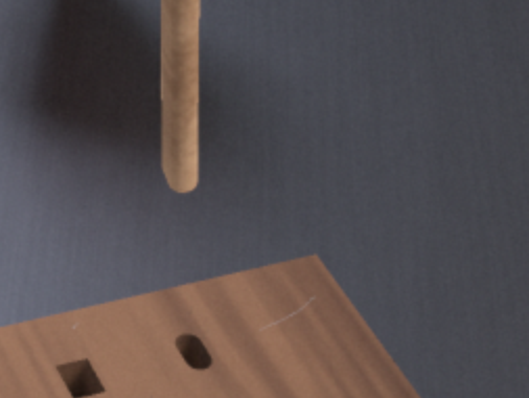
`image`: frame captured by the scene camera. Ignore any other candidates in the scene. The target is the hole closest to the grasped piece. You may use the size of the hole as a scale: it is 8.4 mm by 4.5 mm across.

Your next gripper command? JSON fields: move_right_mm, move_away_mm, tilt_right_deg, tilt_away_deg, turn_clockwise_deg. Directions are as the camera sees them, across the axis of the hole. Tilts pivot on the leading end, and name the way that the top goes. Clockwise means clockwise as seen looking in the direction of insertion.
{"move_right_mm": 6.3, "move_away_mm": 0.0, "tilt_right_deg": 6, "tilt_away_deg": 3, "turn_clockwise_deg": -9}
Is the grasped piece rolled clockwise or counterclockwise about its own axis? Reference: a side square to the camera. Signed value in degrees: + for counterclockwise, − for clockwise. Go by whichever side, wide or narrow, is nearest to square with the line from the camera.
15
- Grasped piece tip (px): (179, 176)
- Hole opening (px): (193, 351)
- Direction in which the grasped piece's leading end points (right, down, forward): [0.11, 0.68, 0.73]
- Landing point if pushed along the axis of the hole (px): (154, 345)
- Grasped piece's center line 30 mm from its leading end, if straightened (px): (203, 8)
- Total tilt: 7°
